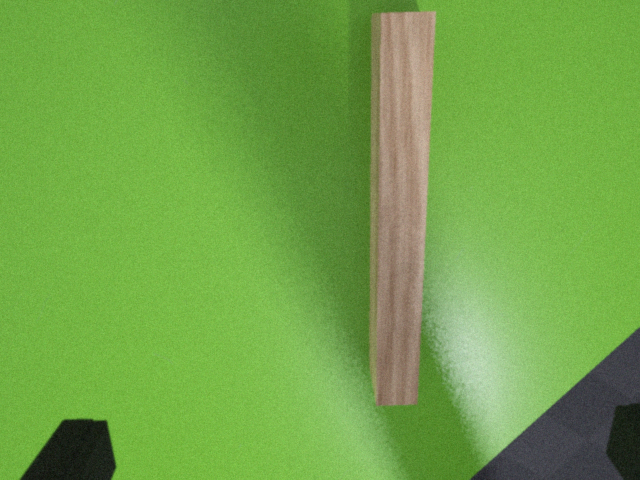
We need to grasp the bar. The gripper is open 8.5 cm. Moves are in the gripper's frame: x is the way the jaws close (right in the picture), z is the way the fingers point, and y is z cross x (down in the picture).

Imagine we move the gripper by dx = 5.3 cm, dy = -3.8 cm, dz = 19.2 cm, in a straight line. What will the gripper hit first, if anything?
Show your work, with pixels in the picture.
Path of the gripper's tip: (362, 435) to (440, 79)
Height above the table: 15.7 cm to -3.5 cm
After 16.7 cm, a finger hits the table at (542, 91).
Answer: The table

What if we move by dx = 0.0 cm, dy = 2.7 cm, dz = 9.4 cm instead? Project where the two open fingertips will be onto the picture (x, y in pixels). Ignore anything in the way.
(214, 309) and (459, 303)

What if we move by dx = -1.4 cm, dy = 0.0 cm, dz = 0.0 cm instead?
(32, 445) and (529, 431)
